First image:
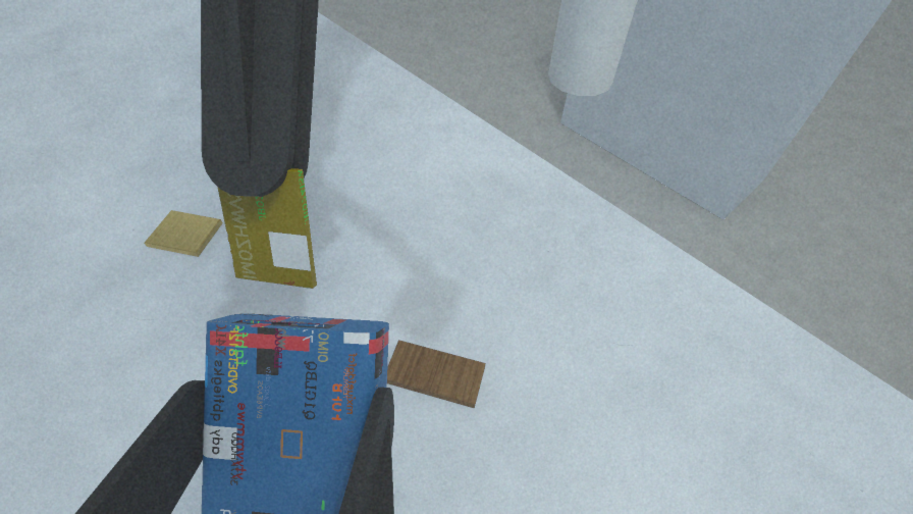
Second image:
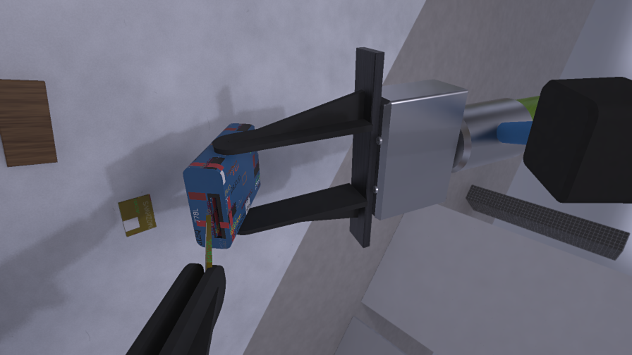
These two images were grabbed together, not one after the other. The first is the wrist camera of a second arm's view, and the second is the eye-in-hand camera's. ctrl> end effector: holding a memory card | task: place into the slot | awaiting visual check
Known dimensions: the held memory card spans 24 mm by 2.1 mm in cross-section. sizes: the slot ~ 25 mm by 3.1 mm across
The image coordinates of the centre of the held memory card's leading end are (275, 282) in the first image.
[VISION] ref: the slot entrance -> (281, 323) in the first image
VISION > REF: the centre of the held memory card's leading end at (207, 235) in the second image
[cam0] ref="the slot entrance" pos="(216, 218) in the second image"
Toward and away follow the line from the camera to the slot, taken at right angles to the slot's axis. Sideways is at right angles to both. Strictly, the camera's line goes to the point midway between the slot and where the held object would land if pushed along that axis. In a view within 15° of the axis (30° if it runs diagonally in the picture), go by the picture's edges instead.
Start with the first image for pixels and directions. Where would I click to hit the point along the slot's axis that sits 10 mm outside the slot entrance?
(282, 287)
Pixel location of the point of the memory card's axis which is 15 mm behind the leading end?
(267, 231)
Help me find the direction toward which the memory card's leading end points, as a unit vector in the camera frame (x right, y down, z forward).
[-0.01, 0.91, 0.41]
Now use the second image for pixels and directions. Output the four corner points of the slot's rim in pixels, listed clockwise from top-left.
(209, 197), (216, 197), (222, 238), (216, 237)
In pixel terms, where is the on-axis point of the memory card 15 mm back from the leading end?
(208, 256)
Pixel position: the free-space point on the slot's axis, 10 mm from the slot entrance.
(208, 230)
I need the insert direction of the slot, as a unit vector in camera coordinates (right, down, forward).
[0.10, -0.48, 0.87]
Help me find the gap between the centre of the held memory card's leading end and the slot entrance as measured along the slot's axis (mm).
11.4 mm
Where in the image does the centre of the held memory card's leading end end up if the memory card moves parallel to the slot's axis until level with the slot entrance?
(216, 221)
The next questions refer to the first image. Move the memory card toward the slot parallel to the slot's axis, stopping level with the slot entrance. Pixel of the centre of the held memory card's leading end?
(274, 323)
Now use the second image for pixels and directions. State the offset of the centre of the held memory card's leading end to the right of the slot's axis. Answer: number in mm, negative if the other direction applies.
0.9
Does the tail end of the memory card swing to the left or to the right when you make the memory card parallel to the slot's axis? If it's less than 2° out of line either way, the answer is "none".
Left
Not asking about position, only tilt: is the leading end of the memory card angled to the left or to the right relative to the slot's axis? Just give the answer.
Left
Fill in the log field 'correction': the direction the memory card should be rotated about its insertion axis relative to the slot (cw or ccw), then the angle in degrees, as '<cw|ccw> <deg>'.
ccw 9
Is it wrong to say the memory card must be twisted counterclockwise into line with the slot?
No
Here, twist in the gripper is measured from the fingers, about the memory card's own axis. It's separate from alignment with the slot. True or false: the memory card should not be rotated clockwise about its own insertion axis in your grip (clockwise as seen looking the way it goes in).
True
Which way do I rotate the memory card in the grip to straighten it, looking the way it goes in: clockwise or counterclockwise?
counterclockwise
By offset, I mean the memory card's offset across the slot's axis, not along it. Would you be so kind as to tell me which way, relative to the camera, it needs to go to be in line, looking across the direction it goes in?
Toward the camera
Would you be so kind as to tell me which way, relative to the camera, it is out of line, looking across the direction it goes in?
Away from the camera
